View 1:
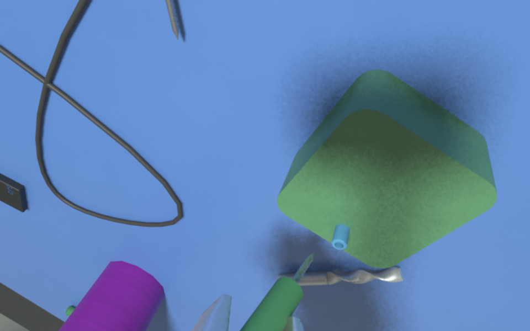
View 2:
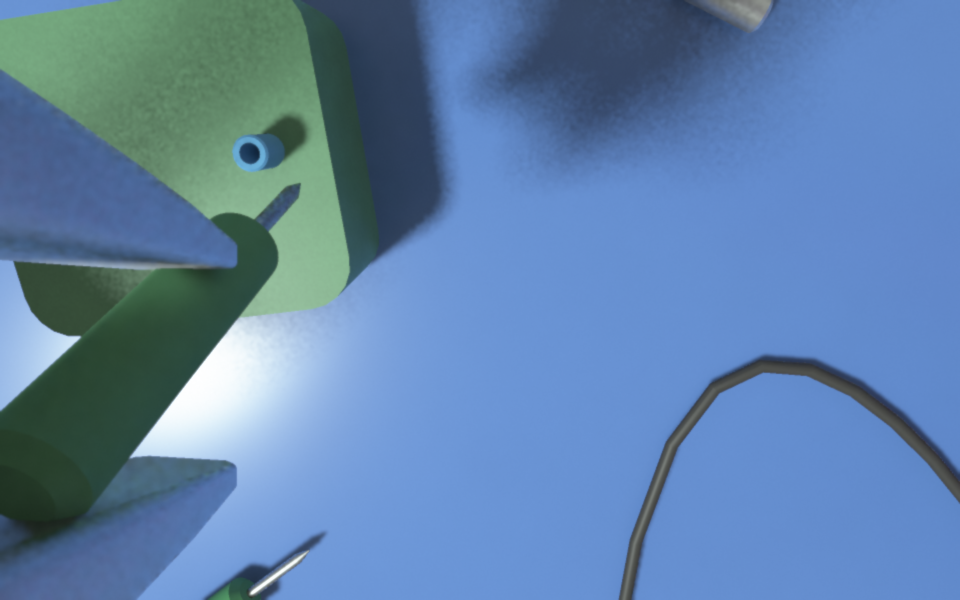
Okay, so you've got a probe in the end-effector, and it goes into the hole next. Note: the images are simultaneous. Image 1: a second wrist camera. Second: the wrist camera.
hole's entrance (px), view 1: (338, 245)
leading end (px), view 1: (313, 253)
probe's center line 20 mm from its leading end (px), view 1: (294, 282)
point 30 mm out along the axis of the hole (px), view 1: (324, 309)
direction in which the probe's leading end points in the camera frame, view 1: [0.48, -0.37, 0.79]
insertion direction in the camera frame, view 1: [0.31, -0.62, 0.72]
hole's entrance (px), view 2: (249, 153)
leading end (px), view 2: (299, 183)
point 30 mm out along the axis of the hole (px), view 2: (164, 164)
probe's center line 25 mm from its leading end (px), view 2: (238, 250)
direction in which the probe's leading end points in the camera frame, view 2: [0.12, -0.53, 0.84]
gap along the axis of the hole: 3 mm
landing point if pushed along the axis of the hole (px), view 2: (305, 182)
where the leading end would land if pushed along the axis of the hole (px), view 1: (315, 247)
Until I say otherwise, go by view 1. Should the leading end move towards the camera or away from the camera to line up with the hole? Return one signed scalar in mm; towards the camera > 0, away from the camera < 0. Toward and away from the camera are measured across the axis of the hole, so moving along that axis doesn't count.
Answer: +6
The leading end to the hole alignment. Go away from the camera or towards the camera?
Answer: towards
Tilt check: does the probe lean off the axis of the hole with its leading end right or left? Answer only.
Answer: right
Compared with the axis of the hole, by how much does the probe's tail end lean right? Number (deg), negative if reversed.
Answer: -12
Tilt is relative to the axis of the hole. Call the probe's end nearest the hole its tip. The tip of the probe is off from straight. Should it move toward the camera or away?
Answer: toward
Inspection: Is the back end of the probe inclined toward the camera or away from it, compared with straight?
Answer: The back end is inclined 13° toward the camera.
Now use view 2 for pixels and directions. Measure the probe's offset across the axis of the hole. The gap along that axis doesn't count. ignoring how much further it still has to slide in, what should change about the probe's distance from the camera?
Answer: make it farther
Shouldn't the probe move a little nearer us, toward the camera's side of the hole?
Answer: No
